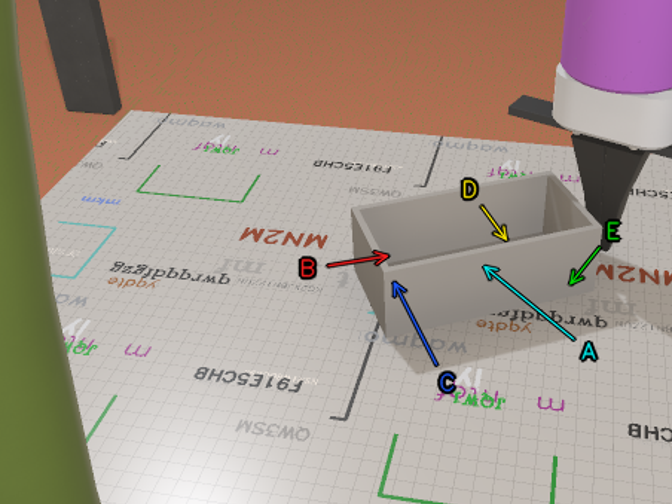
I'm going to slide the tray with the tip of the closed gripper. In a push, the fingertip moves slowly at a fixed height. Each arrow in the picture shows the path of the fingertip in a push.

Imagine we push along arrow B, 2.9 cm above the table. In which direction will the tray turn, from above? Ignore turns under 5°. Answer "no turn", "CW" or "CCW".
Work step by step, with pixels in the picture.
The push goes from (328, 265) to (387, 256).
In the picture, it goes mostly right.
The center of mass is at (472, 256). Projected to the push's height, it's at (473, 242).
The push's line passes through the center of mass.
Pushing right, through the center of mass, slides it with almost no turn.
Answer: no turn
